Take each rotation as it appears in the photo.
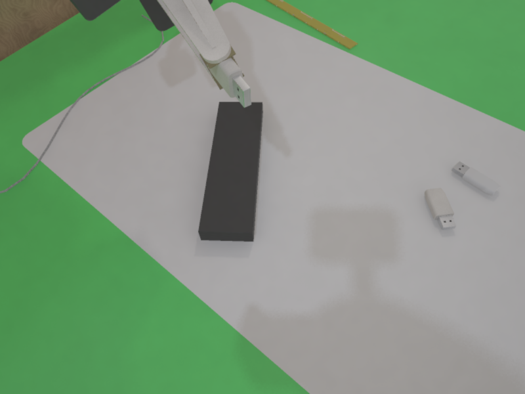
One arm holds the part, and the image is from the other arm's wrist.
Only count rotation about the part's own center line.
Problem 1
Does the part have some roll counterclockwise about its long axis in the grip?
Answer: No
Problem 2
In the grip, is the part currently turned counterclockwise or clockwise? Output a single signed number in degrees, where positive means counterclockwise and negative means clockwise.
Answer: -15
